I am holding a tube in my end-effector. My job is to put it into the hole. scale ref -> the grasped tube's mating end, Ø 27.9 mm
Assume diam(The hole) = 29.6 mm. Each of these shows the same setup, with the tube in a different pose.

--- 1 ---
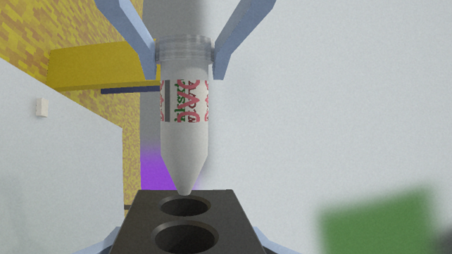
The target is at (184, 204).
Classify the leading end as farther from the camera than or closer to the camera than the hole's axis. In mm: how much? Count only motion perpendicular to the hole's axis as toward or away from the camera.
0 mm
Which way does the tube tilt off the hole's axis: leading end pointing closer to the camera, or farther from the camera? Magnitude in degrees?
0°

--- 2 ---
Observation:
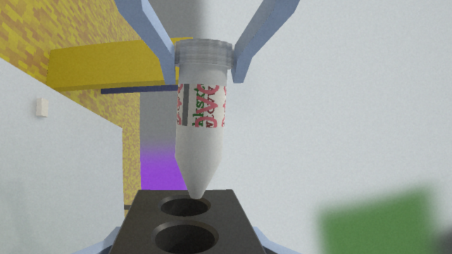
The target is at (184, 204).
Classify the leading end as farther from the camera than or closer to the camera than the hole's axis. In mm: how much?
0 mm
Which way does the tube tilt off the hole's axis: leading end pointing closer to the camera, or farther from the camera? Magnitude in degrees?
1° farther

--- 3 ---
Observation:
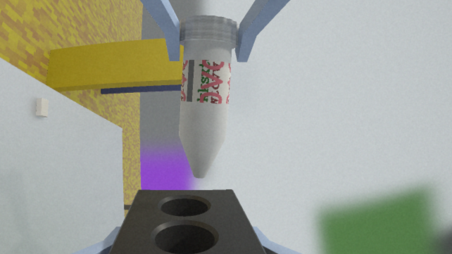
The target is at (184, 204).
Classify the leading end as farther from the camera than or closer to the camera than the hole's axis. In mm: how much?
1 mm farther
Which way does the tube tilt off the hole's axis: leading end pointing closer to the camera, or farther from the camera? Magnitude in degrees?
1° farther

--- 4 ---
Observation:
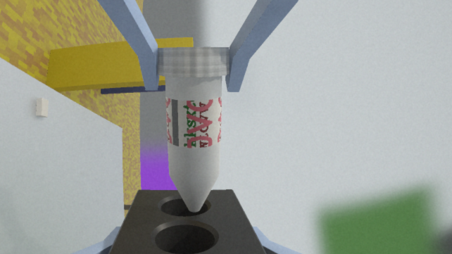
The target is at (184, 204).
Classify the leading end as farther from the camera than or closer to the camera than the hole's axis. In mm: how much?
8 mm closer
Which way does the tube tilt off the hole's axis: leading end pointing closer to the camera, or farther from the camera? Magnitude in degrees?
11° farther

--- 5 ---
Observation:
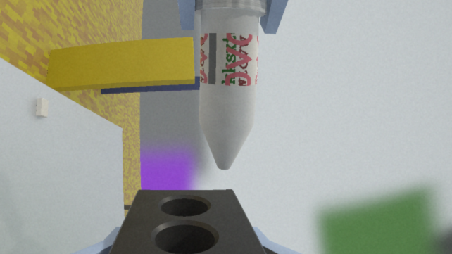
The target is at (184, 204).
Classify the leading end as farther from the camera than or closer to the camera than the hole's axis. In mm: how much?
15 mm closer
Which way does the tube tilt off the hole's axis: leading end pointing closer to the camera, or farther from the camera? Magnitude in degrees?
10° farther

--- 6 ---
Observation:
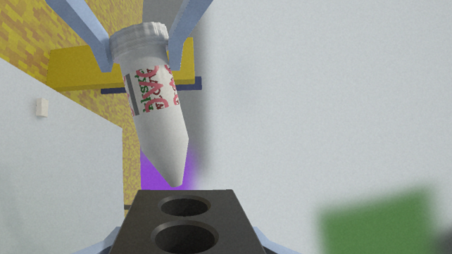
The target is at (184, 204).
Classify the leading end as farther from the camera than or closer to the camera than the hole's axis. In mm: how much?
5 mm closer
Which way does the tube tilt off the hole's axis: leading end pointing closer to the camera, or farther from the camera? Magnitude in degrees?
2° closer

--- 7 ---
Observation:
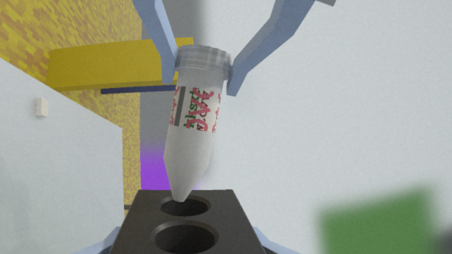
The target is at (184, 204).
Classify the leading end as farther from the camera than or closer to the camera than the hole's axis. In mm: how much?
0 mm
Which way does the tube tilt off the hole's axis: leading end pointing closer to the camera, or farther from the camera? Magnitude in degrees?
5° closer

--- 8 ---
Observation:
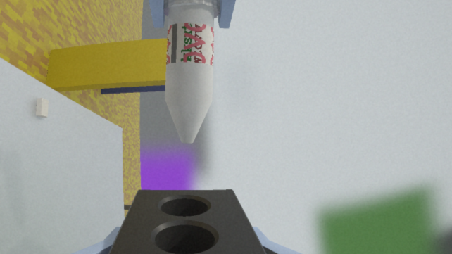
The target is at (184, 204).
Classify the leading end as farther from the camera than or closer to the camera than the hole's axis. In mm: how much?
2 mm farther
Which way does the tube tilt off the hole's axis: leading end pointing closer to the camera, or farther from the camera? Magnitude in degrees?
1° closer
